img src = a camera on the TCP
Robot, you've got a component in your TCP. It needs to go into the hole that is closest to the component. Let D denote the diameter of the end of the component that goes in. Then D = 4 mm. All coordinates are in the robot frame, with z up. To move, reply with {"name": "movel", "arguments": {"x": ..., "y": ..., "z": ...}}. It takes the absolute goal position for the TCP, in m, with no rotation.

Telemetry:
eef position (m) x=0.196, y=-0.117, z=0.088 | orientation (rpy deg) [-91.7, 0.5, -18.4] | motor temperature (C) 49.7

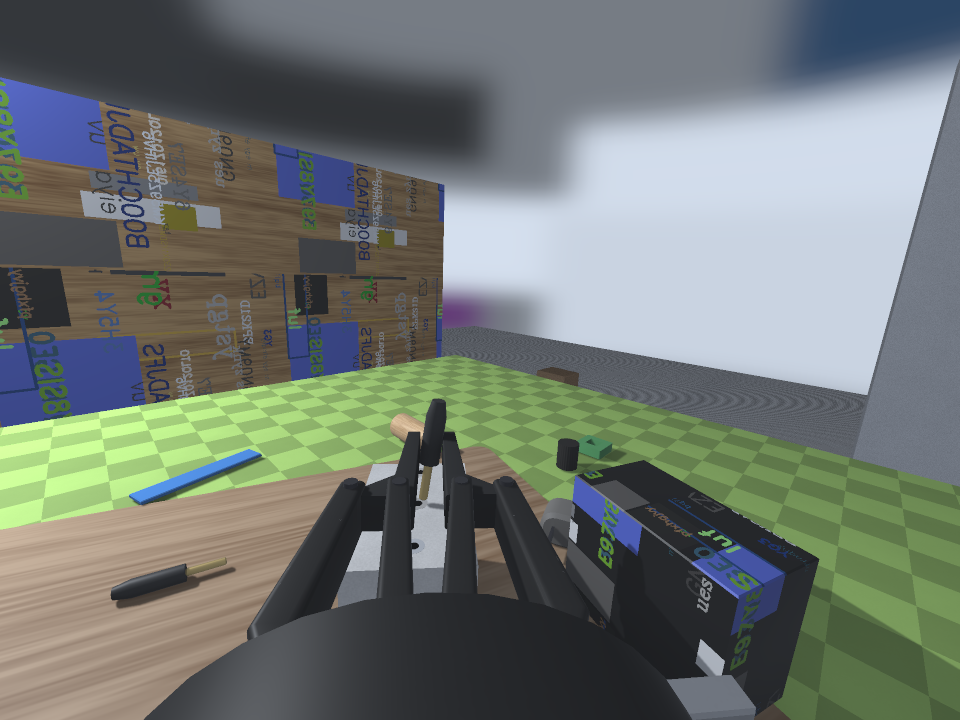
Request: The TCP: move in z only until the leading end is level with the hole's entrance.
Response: {"name": "movel", "arguments": {"x": 0.196, "y": -0.117, "z": 0.085}}

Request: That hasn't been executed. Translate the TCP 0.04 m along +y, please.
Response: {"name": "movel", "arguments": {"x": 0.196, "y": -0.077, "z": 0.088}}
